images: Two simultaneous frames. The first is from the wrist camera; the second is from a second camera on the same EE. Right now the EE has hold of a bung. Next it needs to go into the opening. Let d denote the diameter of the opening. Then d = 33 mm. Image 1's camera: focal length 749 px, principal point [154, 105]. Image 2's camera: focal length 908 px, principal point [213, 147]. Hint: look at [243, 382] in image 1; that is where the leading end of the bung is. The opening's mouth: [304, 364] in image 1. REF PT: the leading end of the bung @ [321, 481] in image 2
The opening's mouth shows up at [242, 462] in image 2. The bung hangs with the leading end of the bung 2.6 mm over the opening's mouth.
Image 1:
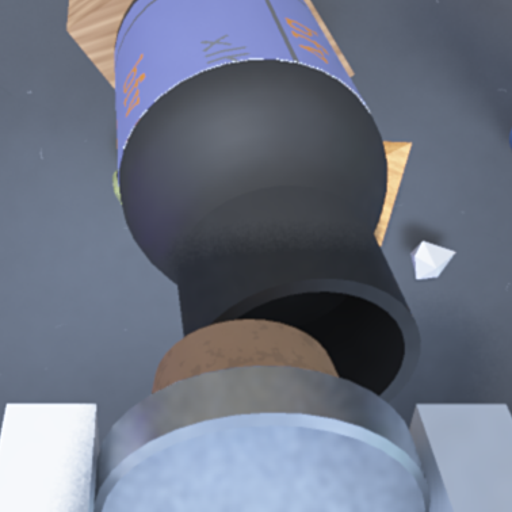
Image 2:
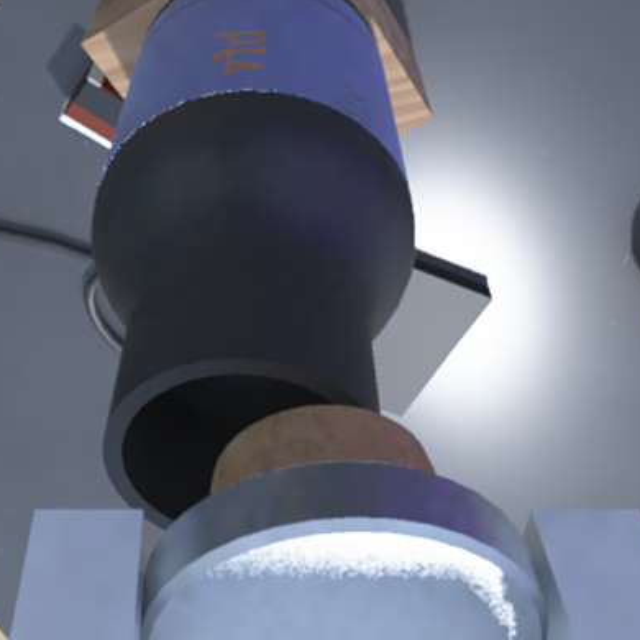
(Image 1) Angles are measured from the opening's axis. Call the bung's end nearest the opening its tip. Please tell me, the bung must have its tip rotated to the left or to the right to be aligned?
To the left.
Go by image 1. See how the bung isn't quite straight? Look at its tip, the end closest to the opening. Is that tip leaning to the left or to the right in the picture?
Right
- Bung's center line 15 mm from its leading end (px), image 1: [254, 470]
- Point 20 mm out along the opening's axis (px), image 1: [337, 480]
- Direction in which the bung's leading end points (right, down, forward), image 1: [0.00, -0.52, 0.85]
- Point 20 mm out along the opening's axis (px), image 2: [236, 603]
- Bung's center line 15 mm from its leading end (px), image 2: [334, 588]
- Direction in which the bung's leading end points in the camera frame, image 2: [0.00, -0.52, 0.85]
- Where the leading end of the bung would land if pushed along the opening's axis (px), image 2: [320, 464]
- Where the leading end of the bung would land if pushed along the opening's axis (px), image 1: [240, 369]
